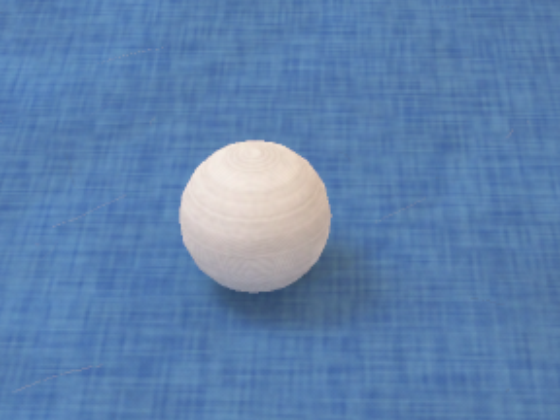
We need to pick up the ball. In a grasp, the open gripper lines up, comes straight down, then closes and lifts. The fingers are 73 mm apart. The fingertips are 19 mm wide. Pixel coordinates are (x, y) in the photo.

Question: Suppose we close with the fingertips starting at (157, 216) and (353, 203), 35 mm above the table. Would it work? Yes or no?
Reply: Yes
